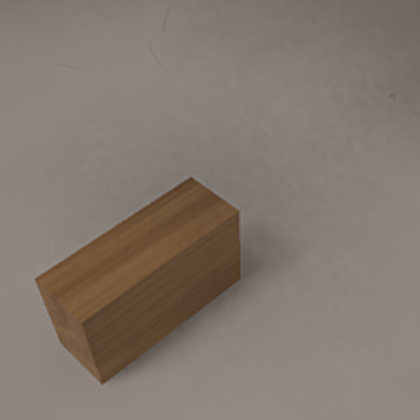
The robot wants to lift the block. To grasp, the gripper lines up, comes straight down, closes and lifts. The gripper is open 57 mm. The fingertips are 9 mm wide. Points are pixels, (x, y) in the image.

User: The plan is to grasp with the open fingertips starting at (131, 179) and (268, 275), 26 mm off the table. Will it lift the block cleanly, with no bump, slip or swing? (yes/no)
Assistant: yes
